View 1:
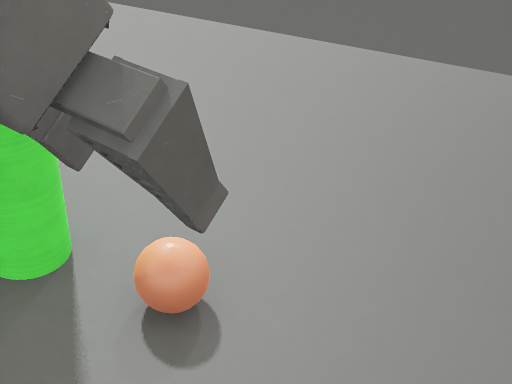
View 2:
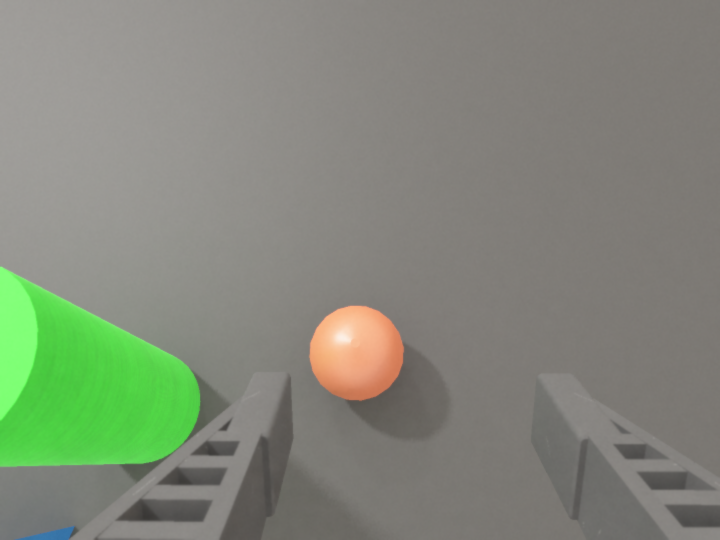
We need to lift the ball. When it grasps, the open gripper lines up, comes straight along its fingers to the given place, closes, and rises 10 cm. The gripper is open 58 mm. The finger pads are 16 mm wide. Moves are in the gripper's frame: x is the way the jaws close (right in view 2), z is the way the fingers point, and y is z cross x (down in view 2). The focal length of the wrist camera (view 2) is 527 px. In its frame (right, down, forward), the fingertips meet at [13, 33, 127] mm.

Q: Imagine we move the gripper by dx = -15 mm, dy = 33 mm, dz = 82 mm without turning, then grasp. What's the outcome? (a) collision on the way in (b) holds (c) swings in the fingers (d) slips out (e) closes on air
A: b

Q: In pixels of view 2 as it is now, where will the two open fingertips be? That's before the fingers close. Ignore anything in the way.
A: [286, 376] and [428, 376]

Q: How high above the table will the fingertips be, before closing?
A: 11 mm
